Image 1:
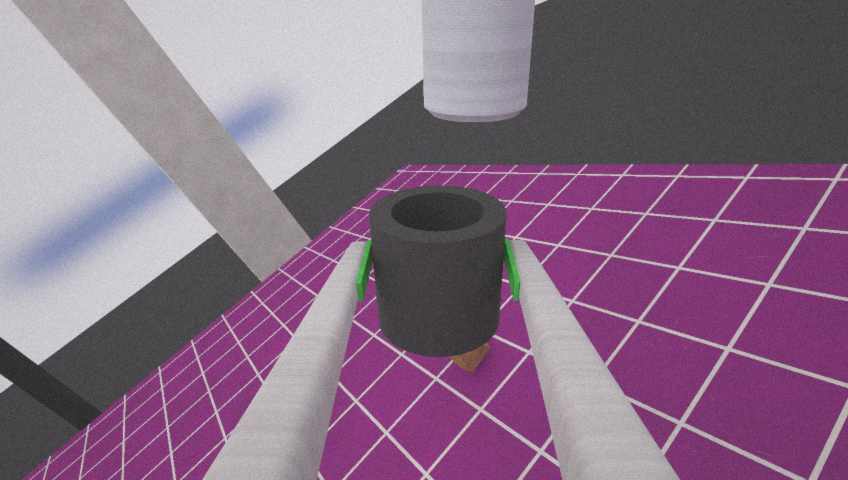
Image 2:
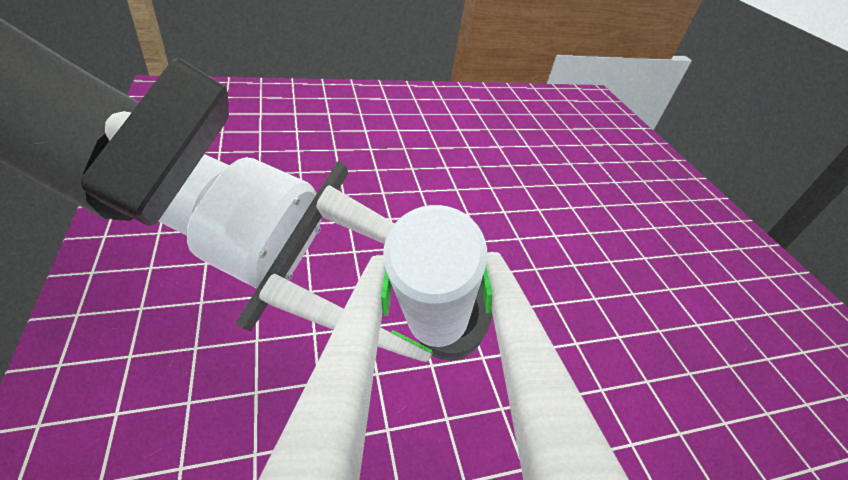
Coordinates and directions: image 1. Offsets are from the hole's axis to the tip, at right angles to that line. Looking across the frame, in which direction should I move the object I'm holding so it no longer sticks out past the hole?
To the left.
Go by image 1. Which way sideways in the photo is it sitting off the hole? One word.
right
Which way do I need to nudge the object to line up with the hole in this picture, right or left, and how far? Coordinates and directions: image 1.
Left, 10.4 mm
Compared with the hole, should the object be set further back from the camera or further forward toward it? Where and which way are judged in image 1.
Further back
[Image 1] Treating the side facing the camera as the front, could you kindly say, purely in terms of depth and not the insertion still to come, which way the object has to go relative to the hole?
Toward the back
